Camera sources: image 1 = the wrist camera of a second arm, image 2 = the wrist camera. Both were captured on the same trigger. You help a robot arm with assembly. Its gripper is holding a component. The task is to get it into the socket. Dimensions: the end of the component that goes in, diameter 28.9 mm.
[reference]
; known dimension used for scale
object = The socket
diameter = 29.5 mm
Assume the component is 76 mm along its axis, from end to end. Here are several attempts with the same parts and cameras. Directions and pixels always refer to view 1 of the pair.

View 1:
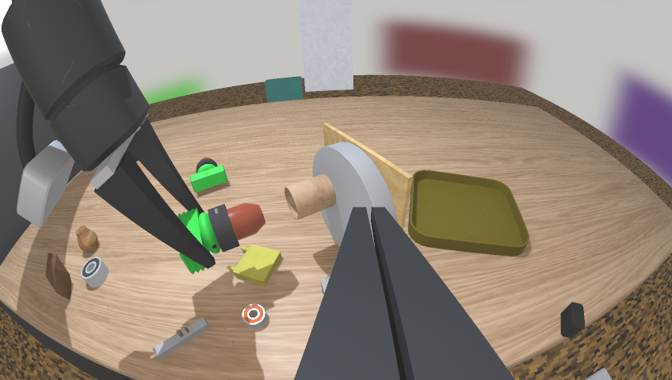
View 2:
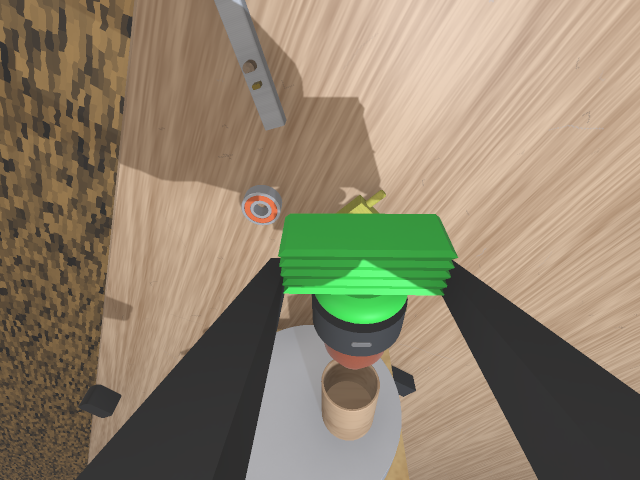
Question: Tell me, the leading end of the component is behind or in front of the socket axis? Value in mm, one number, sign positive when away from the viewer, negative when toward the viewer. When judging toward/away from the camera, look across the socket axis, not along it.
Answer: 0.0
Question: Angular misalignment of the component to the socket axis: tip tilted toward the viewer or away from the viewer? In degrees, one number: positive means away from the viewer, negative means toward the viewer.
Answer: 0
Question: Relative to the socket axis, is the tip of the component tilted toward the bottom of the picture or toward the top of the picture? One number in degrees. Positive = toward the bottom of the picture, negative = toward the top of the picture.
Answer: 0
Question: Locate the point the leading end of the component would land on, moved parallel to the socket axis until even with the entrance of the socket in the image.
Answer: x=291, y=203

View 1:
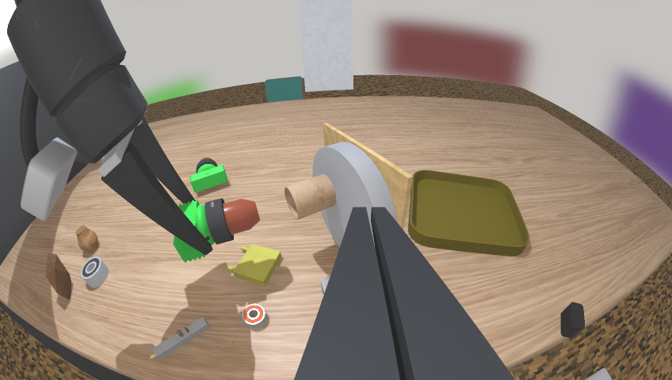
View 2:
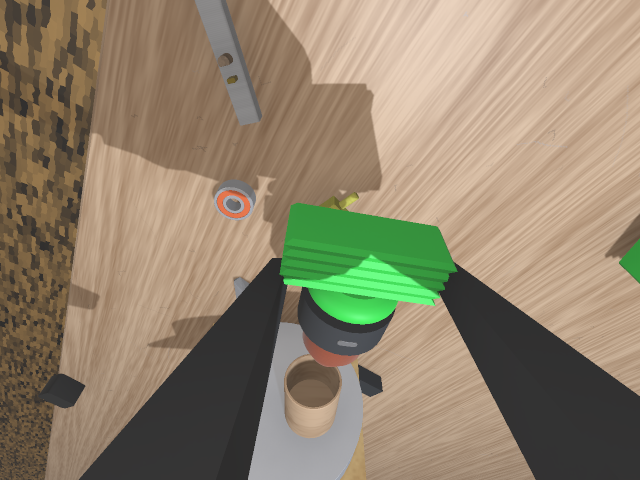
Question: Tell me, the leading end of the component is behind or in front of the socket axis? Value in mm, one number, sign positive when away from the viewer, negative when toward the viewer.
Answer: 4.4
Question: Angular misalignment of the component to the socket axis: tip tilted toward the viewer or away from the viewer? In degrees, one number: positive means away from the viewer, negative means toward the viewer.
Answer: -5
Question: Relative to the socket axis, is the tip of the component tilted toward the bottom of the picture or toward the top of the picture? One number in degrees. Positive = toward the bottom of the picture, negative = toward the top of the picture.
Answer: 5
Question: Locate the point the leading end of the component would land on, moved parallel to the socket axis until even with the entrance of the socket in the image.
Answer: x=288, y=199
